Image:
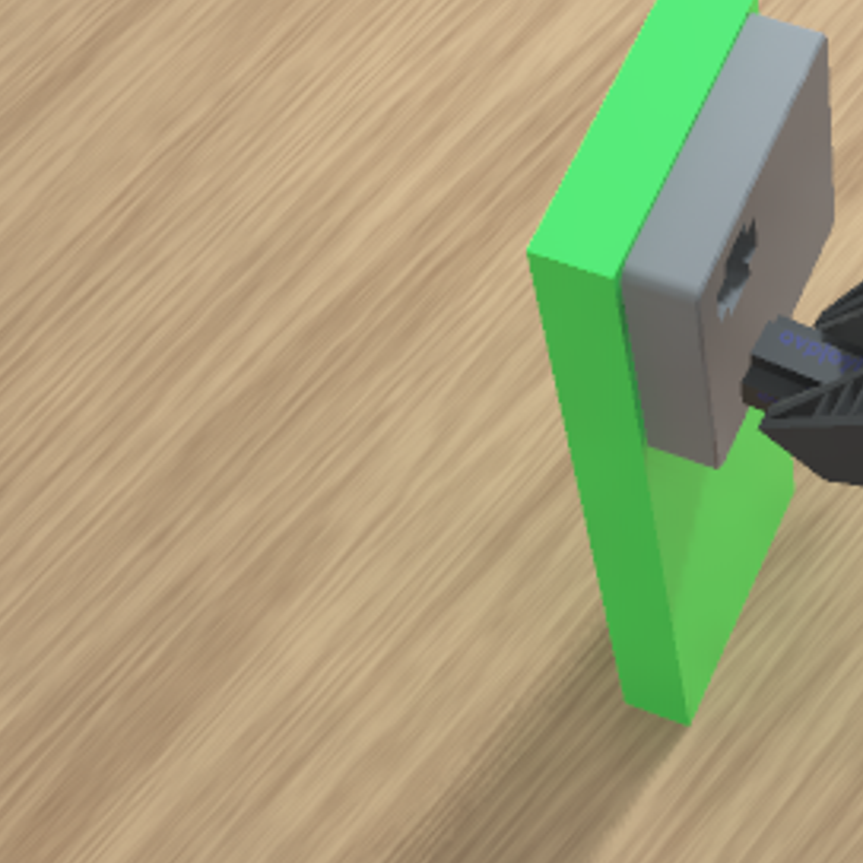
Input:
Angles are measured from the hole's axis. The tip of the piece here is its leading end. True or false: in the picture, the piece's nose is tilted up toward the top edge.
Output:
True
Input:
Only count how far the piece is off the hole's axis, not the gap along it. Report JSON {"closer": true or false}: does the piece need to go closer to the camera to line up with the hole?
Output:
{"closer": true}
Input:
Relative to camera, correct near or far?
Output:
Near
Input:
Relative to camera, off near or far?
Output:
Far
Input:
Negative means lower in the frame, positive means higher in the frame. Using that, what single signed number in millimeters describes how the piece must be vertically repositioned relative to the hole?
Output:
+13.1 mm
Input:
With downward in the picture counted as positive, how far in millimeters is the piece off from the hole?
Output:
+13.1 mm
